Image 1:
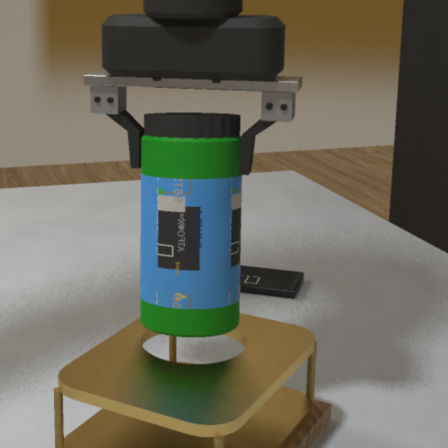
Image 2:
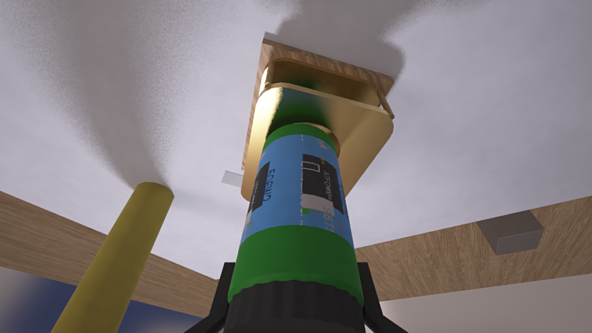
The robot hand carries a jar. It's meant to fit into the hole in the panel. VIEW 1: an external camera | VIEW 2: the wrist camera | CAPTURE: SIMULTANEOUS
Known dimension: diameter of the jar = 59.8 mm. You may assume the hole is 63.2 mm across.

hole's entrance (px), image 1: [193, 340]
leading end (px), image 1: [189, 324]
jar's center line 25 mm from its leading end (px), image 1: [190, 283]
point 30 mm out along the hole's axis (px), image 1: [194, 293]
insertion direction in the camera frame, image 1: [0.00, 0.97, 0.23]
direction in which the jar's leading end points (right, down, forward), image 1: [0.00, 0.99, 0.11]
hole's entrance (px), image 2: [303, 152]
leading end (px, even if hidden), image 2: [299, 154]
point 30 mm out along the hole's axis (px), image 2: [304, 179]
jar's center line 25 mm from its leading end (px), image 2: [298, 174]
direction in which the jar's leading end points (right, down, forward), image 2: [0.03, -0.63, 0.77]
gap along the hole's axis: 0.008 m
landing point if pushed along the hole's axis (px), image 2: [299, 148]
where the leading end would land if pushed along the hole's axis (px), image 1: [189, 336]
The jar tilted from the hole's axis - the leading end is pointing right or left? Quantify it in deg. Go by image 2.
1° right
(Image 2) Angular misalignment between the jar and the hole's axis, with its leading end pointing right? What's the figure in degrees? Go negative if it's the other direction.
+1
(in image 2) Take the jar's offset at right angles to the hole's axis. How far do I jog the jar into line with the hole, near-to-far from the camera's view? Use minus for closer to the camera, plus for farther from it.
+6 mm
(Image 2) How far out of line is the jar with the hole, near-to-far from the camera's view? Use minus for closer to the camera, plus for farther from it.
-6 mm
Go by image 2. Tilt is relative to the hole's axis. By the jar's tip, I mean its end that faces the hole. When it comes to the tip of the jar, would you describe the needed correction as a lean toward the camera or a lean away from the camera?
Toward
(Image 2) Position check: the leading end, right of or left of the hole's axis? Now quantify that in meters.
0.003 m left
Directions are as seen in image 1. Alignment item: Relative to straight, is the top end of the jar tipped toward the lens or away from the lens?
The top end is tipped 7° away from the lens.
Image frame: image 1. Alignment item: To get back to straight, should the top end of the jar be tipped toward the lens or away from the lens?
The top end should be tipped 7° toward the lens.
